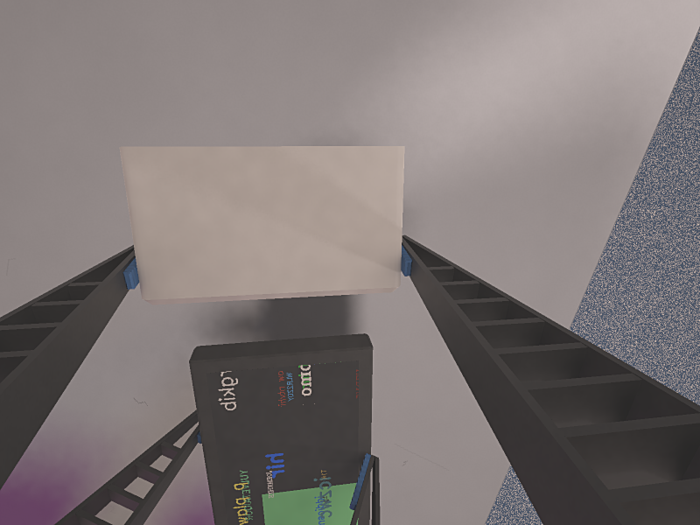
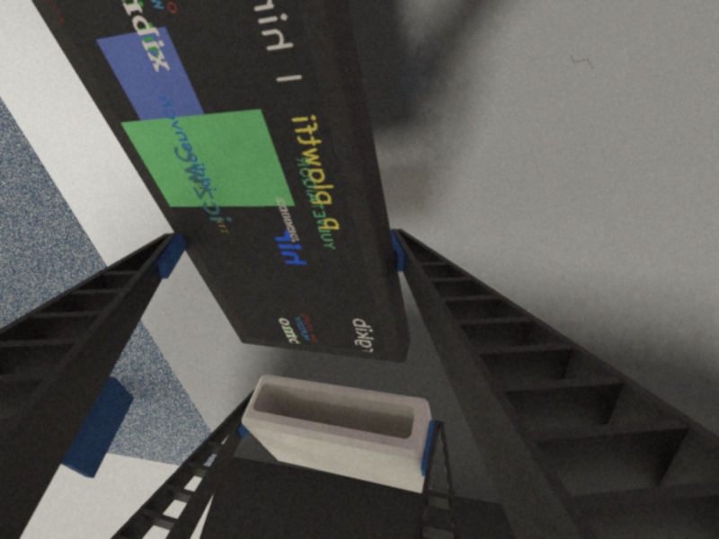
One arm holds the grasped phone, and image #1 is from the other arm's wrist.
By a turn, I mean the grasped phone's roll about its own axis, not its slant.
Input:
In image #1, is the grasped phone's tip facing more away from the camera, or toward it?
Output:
Toward
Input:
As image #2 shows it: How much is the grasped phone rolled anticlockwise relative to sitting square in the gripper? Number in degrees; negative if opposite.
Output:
-22.9
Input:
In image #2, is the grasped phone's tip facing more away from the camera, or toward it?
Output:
Away
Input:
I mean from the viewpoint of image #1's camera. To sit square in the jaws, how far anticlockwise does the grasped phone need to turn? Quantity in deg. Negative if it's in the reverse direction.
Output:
-22.9
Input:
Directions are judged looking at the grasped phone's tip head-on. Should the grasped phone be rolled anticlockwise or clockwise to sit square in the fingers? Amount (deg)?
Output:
Clockwise, 22.9 degrees
